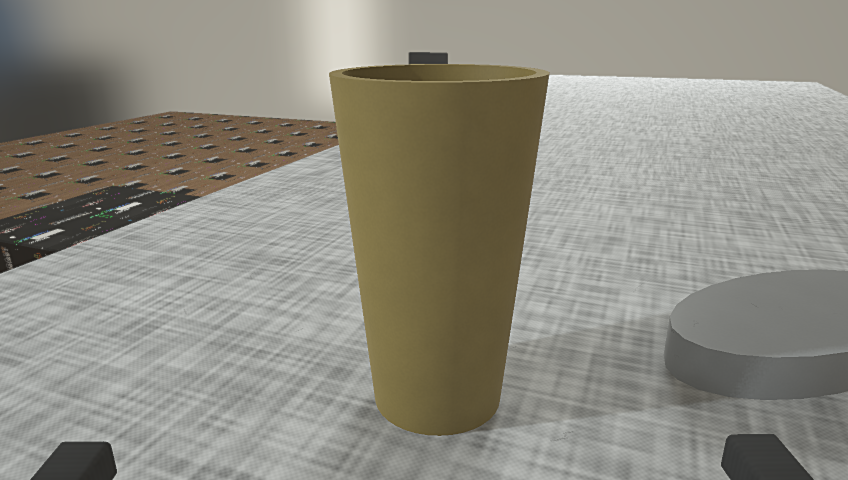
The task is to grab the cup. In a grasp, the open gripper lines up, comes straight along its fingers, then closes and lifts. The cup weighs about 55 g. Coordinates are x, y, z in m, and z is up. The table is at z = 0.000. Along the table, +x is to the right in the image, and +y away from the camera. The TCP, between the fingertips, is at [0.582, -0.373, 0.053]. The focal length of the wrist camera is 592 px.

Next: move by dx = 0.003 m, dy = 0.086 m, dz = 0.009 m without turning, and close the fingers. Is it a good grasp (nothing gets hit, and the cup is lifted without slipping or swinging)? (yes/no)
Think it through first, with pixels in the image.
Open fingertips: [262, 229] and [601, 227]
Their height above the table: 0.062 m
Way in: clear.
The fingers overlap it by 0.022 m from their tips.
Width at the pads: 0.051 m
Once gripped, the pads press on it about 20° from head-on.
Weight: about 55 g
Center of mass: [438, 251]
The pads can hold that.
Answer: yes

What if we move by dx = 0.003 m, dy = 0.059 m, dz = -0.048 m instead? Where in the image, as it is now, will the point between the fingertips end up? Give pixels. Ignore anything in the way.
[432, 446]

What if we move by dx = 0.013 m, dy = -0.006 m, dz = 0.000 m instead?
[502, 478]

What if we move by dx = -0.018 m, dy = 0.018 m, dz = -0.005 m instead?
[330, 412]

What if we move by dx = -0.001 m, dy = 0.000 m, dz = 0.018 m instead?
[410, 362]
